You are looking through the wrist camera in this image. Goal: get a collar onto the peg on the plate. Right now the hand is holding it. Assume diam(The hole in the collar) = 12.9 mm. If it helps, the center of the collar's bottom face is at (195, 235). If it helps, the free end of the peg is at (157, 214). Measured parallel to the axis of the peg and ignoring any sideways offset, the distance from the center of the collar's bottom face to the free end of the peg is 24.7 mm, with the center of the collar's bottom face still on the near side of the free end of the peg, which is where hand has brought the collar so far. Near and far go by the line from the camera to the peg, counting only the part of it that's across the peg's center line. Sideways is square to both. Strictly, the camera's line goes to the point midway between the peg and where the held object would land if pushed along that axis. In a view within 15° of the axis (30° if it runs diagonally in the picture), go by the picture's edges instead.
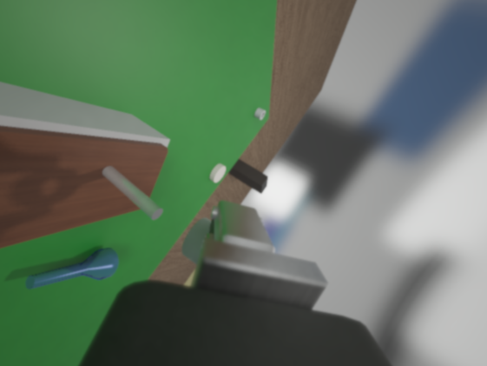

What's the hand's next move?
Tilt the collar's rear end 6° toward the bottom of the picture and 6° away from the viewer, pivoting on its leading end. Move the collar 4 mm toward the bottom of the picture and 2 mm toward the viewer. Then guide it straight on.
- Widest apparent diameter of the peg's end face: 15 px
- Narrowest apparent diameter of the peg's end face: 6 px
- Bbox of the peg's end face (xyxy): [151, 208, 162, 219]
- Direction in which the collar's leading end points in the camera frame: [-0.83, -0.39, 0.39]
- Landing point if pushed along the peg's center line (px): (164, 209)
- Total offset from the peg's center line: 5 mm
